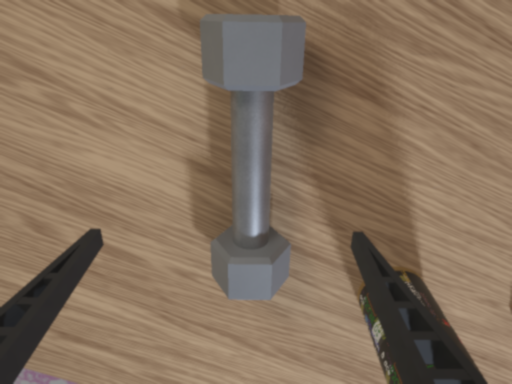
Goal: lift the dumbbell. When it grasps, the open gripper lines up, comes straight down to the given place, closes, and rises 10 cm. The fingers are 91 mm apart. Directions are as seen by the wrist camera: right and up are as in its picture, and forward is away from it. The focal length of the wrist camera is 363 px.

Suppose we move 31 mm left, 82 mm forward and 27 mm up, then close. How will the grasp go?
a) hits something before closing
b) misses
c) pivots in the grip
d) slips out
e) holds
a

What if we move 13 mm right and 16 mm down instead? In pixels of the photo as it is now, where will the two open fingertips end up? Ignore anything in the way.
[138, 280] and [387, 283]

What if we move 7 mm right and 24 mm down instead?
[120, 302] and [370, 305]

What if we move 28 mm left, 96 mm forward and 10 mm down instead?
[122, 234] and [266, 236]
